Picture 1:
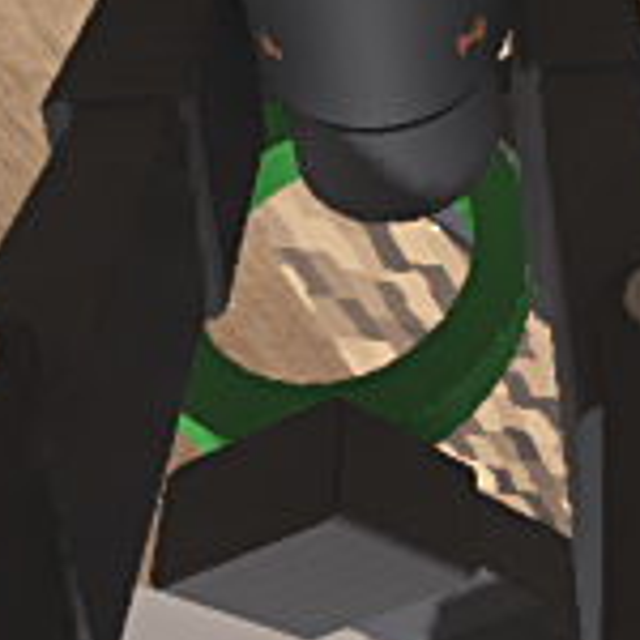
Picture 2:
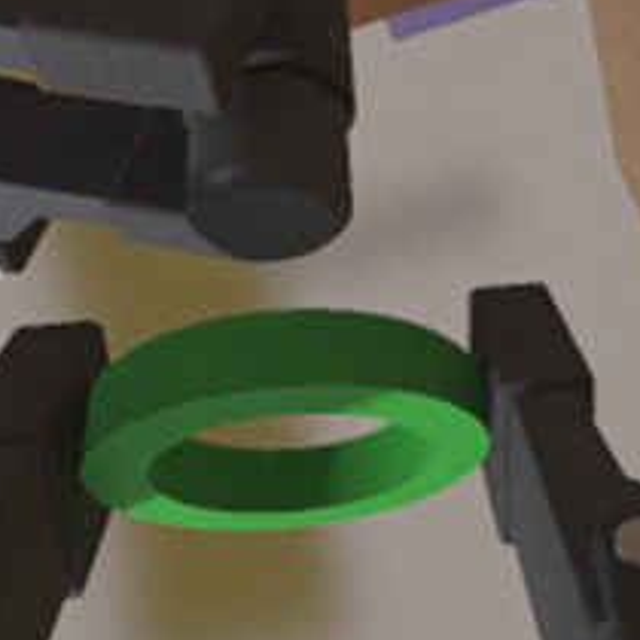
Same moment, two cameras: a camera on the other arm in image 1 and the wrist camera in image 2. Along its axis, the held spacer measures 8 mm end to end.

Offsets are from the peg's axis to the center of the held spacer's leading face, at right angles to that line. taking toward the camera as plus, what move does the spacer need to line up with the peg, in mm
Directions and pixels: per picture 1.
+3.0 mm
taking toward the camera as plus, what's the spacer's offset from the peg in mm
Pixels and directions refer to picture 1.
-3.0 mm
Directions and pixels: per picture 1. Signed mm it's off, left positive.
7.9 mm
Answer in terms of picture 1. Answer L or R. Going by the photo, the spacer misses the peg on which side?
L
